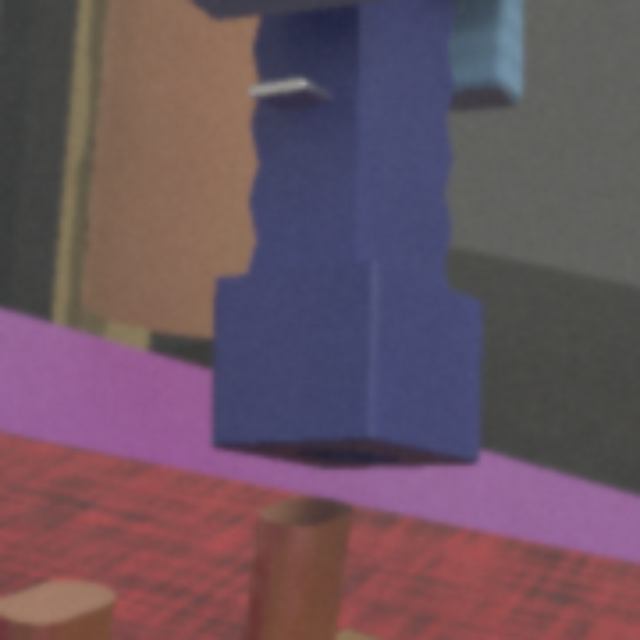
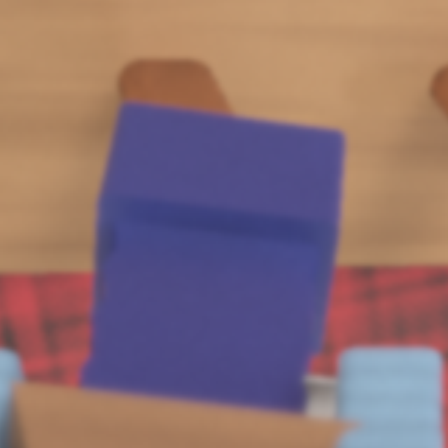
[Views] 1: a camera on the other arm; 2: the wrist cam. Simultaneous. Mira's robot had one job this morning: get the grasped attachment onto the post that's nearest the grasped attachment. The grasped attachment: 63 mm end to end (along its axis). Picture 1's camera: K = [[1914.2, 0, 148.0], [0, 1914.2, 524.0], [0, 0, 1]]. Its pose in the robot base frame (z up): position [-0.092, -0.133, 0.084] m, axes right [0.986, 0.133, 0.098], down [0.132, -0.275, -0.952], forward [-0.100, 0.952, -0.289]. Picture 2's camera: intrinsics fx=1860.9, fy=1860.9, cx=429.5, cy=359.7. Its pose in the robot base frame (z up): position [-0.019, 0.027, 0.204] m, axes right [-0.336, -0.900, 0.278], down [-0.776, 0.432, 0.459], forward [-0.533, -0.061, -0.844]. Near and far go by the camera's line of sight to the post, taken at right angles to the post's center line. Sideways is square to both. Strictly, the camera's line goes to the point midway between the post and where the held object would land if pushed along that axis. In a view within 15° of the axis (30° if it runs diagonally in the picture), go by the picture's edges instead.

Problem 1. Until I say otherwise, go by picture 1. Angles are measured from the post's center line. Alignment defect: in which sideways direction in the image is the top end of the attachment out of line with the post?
Left

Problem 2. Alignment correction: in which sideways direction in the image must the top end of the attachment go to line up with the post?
Right

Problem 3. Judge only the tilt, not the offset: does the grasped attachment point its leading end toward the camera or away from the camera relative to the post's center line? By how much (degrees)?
Toward, 20°

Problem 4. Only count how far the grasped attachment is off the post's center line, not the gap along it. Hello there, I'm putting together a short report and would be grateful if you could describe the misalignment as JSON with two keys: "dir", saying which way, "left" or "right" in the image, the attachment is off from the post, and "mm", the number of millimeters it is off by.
{"dir": "right", "mm": 3}

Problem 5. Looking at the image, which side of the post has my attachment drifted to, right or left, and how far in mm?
Right, 3 mm

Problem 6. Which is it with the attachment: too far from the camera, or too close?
Too close to the camera, 1 mm.

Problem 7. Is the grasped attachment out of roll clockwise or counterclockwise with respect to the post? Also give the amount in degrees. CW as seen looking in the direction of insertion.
Clockwise, 1°
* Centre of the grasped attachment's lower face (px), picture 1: [347, 456]
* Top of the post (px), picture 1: [306, 510]
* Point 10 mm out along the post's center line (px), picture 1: [320, 398]
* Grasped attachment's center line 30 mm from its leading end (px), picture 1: [355, 109]
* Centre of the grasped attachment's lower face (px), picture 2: [227, 182]
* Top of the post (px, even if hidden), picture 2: [217, 191]
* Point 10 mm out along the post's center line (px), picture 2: [237, 232]
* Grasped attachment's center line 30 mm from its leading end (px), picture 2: [194, 400]
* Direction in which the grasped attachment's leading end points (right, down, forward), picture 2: [0.01, -0.66, 0.75]
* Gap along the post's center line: 6 mm
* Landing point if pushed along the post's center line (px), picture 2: [216, 160]
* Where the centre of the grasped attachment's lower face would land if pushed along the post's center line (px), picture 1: [339, 518]

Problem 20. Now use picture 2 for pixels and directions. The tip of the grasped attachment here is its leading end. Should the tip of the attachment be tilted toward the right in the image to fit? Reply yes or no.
no
